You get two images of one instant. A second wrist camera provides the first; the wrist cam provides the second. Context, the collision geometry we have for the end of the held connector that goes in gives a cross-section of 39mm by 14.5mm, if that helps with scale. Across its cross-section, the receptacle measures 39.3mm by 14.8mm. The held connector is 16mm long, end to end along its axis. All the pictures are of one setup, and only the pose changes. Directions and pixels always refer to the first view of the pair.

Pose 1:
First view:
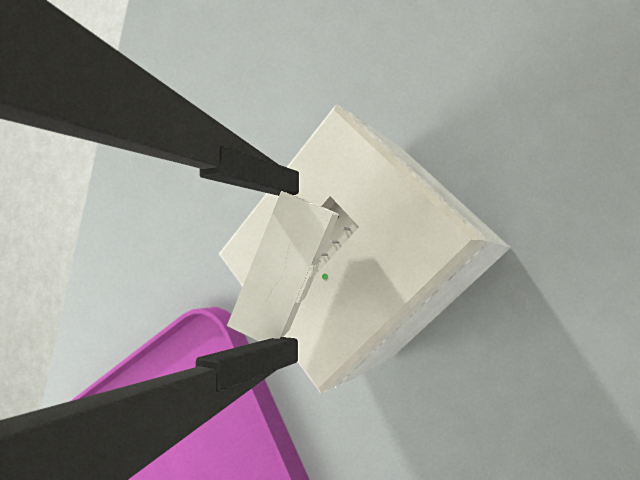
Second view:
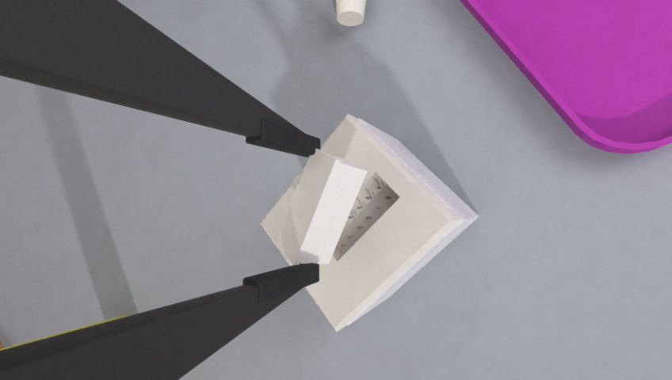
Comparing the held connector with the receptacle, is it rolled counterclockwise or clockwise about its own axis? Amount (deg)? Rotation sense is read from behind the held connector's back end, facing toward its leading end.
counterclockwise, 20°
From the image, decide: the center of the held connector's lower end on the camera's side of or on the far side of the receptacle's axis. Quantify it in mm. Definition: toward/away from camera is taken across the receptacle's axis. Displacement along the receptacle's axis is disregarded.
camera's side, 2.4 mm
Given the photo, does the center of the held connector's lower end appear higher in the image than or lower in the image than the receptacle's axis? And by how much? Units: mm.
lower, 2.9 mm
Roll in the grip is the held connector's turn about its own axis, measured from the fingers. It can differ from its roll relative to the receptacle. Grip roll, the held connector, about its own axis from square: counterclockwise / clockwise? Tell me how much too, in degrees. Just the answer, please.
clockwise, 24°
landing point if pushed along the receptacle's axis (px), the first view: (312, 263)

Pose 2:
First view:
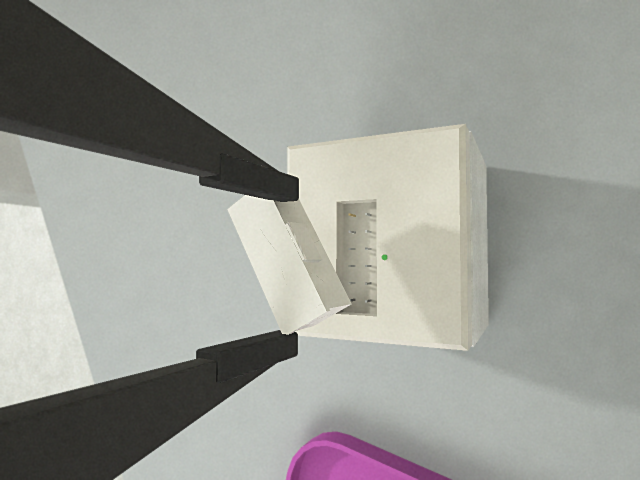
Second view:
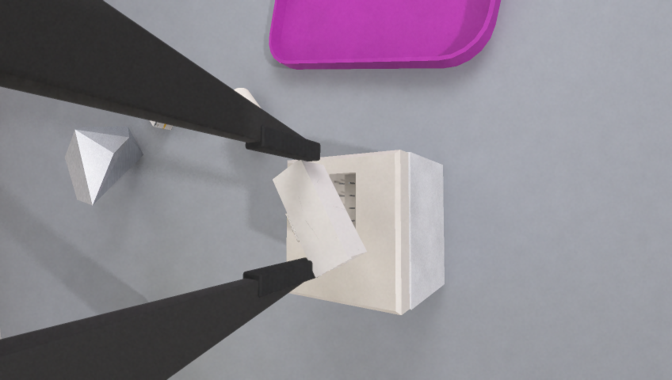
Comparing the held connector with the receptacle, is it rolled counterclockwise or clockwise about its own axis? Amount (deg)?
counterclockwise, 30°
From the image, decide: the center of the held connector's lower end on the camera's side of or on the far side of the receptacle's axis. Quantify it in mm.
far side, 8.3 mm
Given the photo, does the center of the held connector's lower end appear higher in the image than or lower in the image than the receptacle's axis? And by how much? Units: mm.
lower, 0.6 mm
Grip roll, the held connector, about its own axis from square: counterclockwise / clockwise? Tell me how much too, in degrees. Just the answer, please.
counterclockwise, 30°
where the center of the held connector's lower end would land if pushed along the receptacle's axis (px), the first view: (333, 258)

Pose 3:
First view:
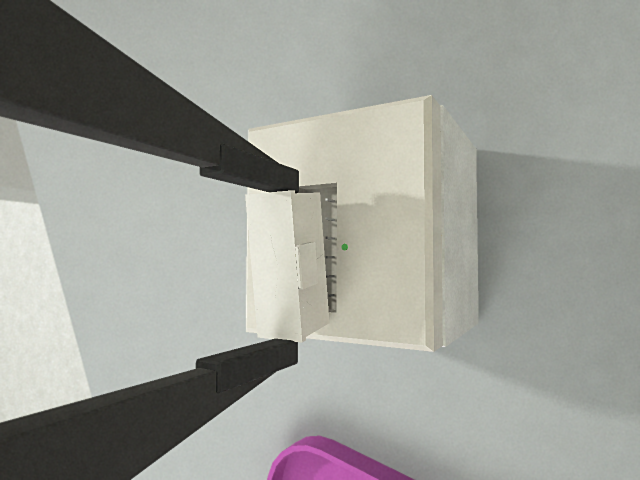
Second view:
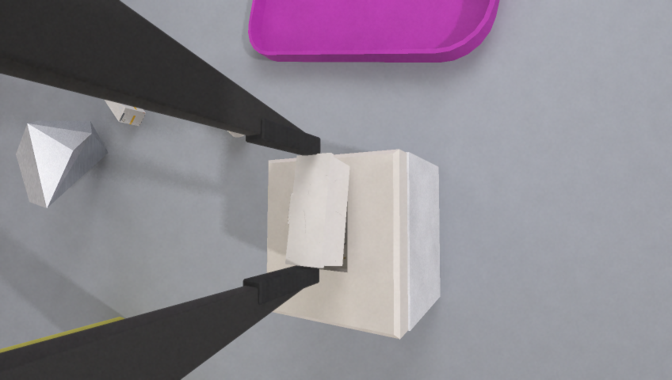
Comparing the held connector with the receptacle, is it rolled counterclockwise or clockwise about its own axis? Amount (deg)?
0°
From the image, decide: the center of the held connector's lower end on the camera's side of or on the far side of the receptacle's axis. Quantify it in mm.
far side, 1.6 mm
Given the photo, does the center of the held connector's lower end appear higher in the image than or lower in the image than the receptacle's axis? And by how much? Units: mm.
lower, 3.5 mm
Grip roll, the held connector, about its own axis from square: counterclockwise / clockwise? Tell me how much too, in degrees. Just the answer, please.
0°
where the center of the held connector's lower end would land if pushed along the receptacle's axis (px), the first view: (310, 258)

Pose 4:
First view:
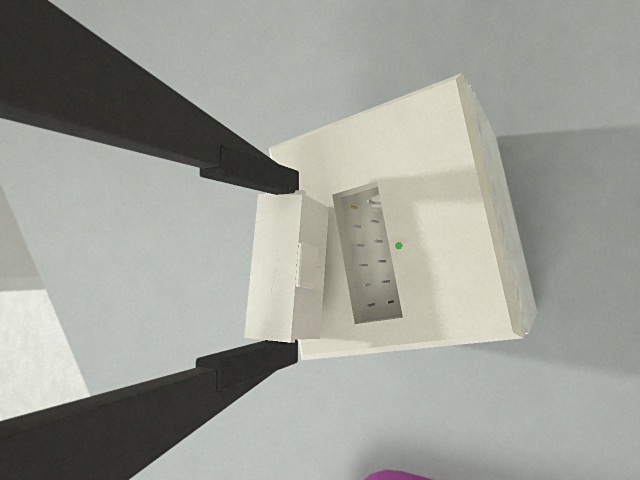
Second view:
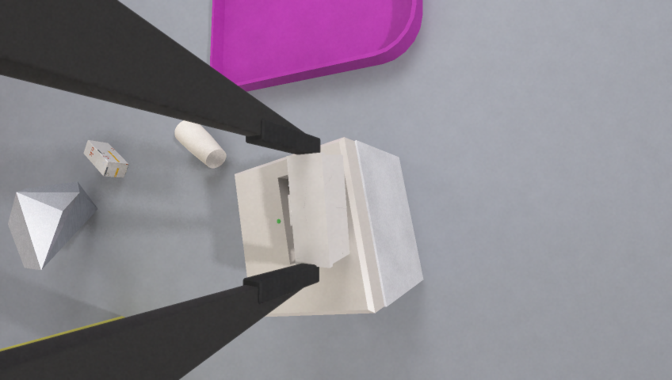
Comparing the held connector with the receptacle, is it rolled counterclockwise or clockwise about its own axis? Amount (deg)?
clockwise, 11°
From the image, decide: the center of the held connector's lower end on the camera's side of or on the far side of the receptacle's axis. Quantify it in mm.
far side, 19.0 mm
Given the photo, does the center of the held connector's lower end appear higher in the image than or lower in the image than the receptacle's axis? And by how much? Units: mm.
lower, 5.6 mm
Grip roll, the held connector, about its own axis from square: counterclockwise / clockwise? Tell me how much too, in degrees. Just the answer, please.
0°
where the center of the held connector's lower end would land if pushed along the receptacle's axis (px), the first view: (309, 271)
